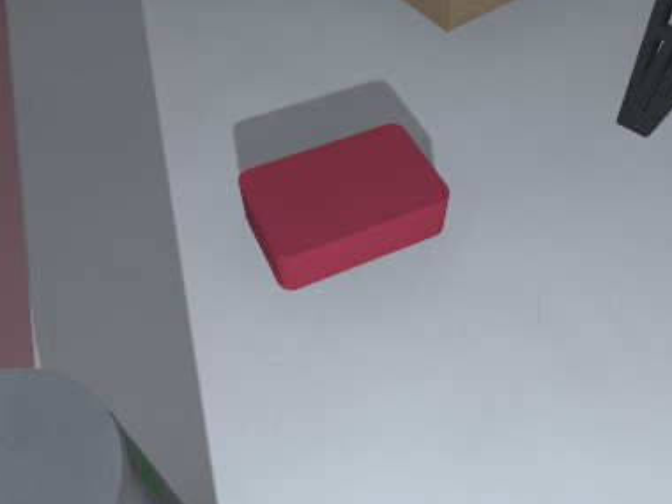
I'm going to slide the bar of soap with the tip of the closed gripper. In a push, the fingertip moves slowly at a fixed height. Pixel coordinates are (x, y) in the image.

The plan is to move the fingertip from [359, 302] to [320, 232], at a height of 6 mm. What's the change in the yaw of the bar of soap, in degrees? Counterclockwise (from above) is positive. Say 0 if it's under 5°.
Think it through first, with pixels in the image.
In the image, it goes mostly up.
The center of mass is at [343, 203]. Projected to the push's height, it's at [344, 212].
The push's line passes left of the center of mass.
Pushing up, left of the center of mass, turns it clockwise.
Answer: -17
